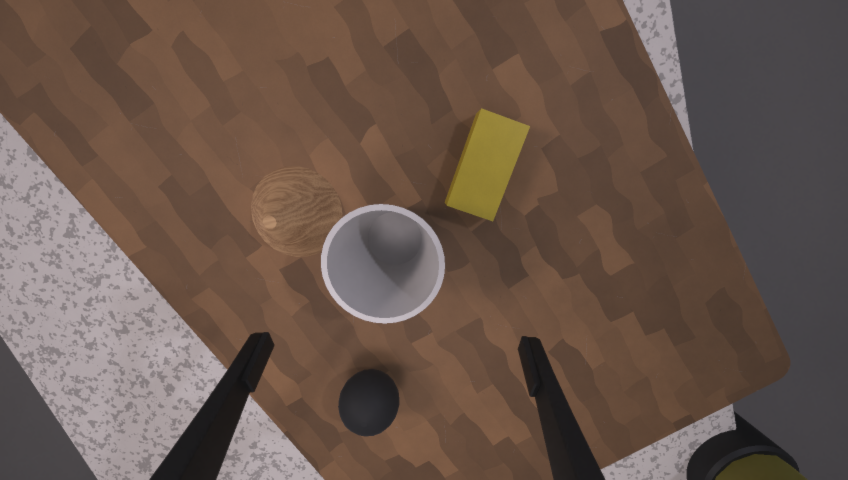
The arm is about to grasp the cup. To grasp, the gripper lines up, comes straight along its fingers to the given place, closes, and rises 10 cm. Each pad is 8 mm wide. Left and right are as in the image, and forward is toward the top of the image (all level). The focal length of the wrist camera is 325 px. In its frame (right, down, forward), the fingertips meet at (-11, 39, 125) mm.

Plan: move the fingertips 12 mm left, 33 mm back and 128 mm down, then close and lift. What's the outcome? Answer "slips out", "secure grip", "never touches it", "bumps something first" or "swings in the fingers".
never touches it

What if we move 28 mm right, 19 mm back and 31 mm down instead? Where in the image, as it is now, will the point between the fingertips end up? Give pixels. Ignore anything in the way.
(458, 342)

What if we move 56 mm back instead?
(398, 461)
